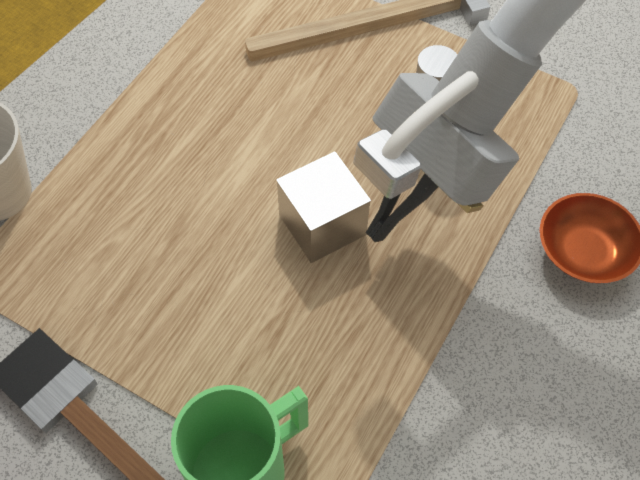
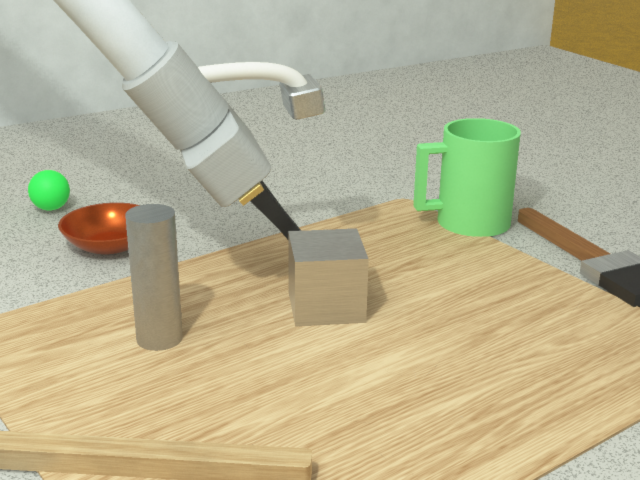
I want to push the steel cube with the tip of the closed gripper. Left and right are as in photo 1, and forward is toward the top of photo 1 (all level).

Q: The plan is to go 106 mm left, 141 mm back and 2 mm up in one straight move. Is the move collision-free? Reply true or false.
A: true
